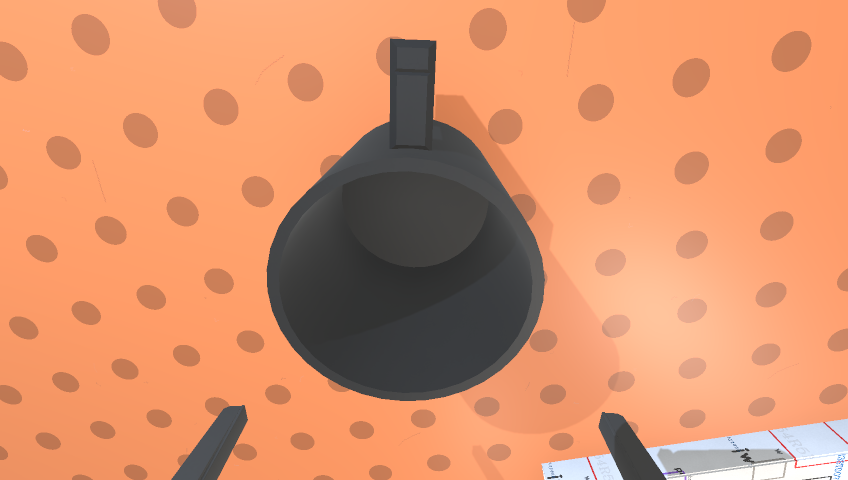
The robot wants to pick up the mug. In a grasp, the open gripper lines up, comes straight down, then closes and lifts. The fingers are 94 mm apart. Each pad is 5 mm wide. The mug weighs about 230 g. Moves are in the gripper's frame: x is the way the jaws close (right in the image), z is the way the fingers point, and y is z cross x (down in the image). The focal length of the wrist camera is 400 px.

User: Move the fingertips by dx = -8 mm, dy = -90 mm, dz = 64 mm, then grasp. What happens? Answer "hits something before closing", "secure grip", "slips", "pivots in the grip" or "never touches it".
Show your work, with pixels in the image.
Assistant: Open fingertips: [262, 51] and [549, 55]
Their height above the table: 51 mm
Way in: clear.
The fingers overlap it by 32 mm from their tips.
Width at the pads: 11 mm
Once gripped, the pads press on it head-on.
Weight: about 230 g
Center of mass: [412, 214], 60 mm horizontally from the middle of where it's gripped
The pads can hold that.
Answer: secure grip

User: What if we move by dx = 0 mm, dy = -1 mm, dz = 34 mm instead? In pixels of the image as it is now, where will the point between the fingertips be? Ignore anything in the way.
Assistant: [423, 335]

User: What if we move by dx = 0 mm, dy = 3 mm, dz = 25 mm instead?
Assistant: [423, 362]
